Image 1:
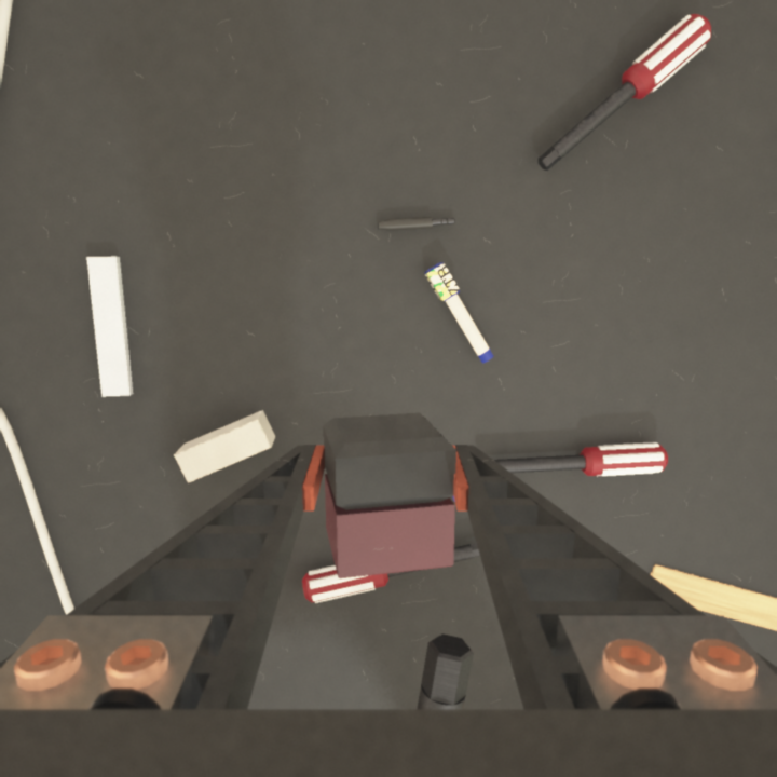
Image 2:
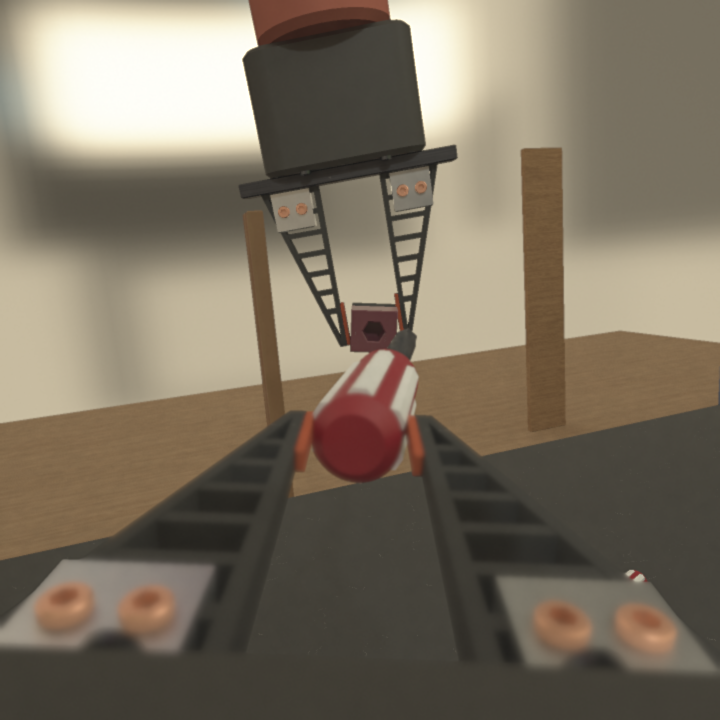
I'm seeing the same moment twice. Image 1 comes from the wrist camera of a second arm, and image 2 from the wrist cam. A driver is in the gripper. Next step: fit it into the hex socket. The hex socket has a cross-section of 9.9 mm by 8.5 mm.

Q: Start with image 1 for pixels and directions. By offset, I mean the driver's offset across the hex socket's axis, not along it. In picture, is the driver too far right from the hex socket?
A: Yes
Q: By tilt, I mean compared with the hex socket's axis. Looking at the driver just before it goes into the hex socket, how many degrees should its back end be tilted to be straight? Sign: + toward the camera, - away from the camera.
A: -4°
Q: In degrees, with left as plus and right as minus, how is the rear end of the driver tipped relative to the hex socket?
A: +8°
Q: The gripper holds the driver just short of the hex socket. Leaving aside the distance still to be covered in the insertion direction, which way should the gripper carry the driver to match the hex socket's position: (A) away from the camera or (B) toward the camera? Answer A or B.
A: B
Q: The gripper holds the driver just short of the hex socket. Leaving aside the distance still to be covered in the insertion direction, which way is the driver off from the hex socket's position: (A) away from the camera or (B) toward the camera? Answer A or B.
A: A
